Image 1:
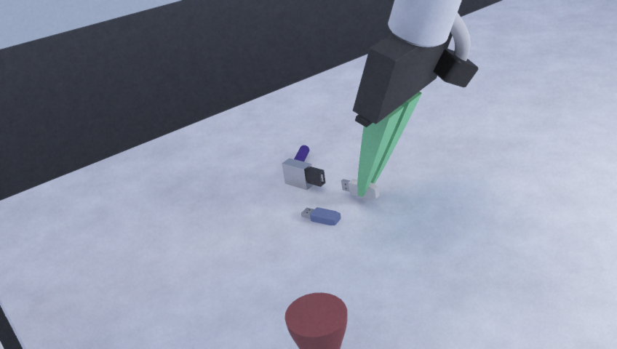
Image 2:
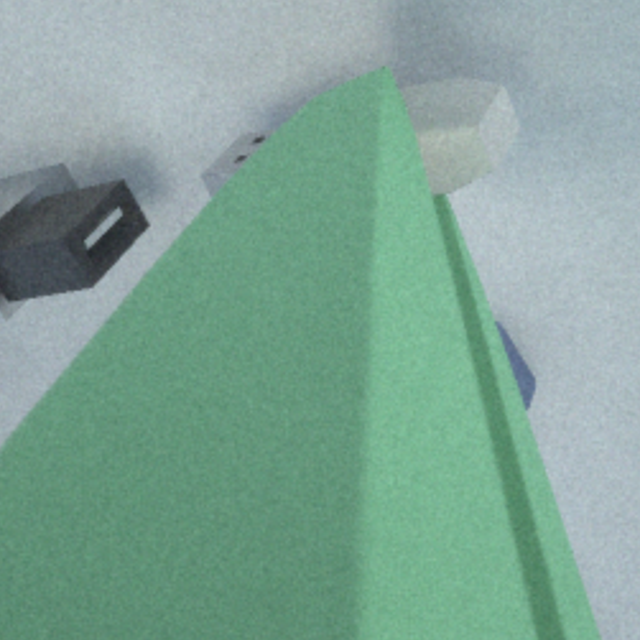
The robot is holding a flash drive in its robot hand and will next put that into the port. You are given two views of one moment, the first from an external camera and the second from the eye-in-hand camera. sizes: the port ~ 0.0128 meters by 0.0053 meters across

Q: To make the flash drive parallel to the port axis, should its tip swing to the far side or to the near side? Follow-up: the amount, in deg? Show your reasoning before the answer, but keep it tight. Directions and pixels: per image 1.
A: Tip at (342, 184)
30 mm back along its center line: (365, 189)
If it were straight, that would be at (365, 190)
The difference has a component of 1.0 px to the near side
At about 0.46 px/mm, that's 1.0 / 0.46 = 2.2 mm
Its back end leans asin(2.2 / 30) = 4° that way, so its tip points to the far side
=> near side, 4°

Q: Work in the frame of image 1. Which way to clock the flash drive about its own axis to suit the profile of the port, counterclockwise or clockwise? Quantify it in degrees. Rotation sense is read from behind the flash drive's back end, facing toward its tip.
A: 0°

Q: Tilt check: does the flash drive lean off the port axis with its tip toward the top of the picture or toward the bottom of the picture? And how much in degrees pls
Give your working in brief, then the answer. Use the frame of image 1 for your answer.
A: Tip at (342, 184)
30 mm back along its center line: (365, 189)
If it were straight, that would be at (365, 190)
The difference has a component of 0.9 px toward the top of the picture
At about 0.94 px/mm, that's 0.9 / 0.94 = 1.0 mm
Its back end leans asin(1.0 / 30) = 2° that way, so its tip points toward the bottom of the picture
=> down, 2°

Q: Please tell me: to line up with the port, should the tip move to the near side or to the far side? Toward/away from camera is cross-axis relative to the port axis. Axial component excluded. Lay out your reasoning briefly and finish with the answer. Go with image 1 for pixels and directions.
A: Image 1: tip at (342, 184), port at (322, 178)
Image 2: tip at (226, 166), port at (110, 231)
Let g be the gap along the axis, d the offset away from image 1's camera, and s the offset downward in image 1
s ≈ 0.5 mm
In image 1 it looks 23.0 mm out along the axis: 0.83 g + 0.56 d = 23.0
In image 2 it looks -6.0 mm across the axis (down is positive): -0.98 d + 0.17 s = -6.0
Solving: g = 23.5 mm, d = 6.2 mm
=> near side
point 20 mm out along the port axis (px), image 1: (337, 182)
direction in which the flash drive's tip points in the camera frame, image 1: [-0.75, -0.17, 0.64]
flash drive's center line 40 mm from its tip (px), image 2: (461, 133)
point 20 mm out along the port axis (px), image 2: (208, 211)
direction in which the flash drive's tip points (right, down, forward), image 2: [-0.85, 0.14, 0.50]
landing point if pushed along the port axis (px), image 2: (110, 192)
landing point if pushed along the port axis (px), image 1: (325, 179)
